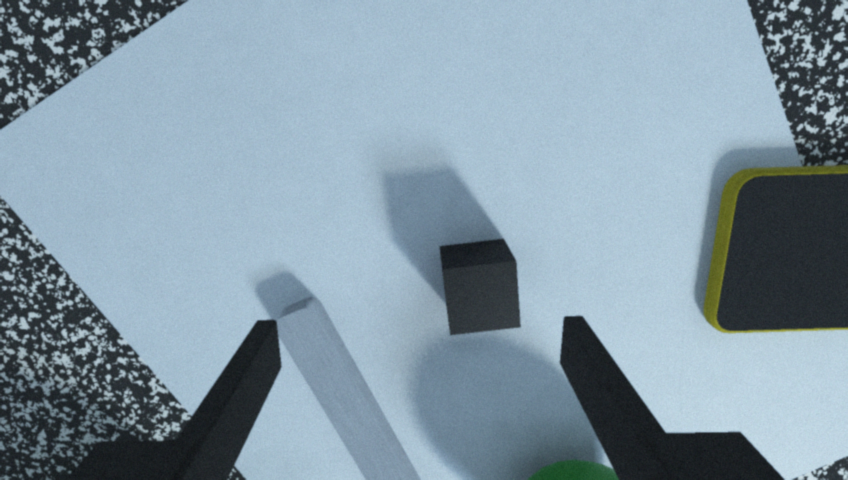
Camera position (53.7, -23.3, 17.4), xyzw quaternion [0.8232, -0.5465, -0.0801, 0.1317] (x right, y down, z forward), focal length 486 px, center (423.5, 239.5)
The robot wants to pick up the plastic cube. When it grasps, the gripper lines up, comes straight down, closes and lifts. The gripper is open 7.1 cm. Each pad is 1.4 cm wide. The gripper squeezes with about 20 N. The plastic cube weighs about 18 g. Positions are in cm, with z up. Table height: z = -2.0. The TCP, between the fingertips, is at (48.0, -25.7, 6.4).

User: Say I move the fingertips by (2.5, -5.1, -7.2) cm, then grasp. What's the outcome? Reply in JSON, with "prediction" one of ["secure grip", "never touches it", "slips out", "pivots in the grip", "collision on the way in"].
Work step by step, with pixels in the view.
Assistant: Open fingertips: (473, 242) and (652, 240)
Their height above the table: 1.2 cm
Way in: a finger hits the plastic cube at (465, 270).
Answer: {"prediction": "collision on the way in"}

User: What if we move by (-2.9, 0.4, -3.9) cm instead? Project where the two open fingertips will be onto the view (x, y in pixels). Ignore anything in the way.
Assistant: (273, 351) and (478, 348)

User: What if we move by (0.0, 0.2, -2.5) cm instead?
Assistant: (294, 298) and (530, 295)

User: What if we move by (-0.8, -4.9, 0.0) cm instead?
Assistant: (443, 427) and (705, 423)

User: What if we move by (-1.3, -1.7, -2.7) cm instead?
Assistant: (342, 353) and (565, 350)

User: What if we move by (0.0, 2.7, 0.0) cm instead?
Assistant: (174, 305) and (463, 301)

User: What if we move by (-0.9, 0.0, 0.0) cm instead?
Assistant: (269, 372) and (543, 368)

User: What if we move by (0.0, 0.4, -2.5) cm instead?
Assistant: (289, 295) and (524, 292)

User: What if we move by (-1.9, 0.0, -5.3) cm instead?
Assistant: (303, 311) and (496, 308)
